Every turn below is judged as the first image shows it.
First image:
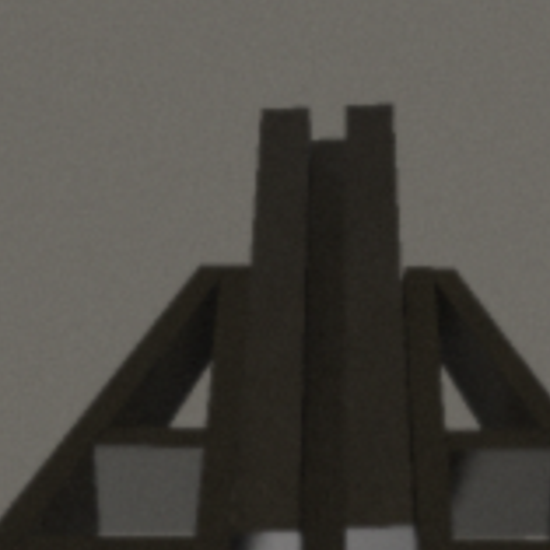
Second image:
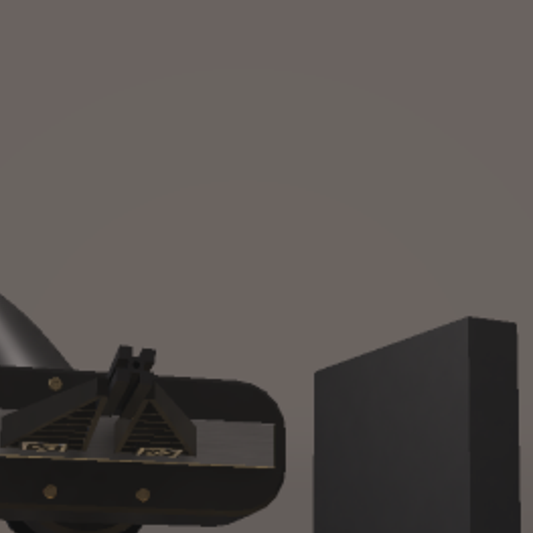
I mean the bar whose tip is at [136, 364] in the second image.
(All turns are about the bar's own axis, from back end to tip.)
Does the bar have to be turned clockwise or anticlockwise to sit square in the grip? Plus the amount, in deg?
Clockwise, 4°

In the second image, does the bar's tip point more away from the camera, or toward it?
Toward
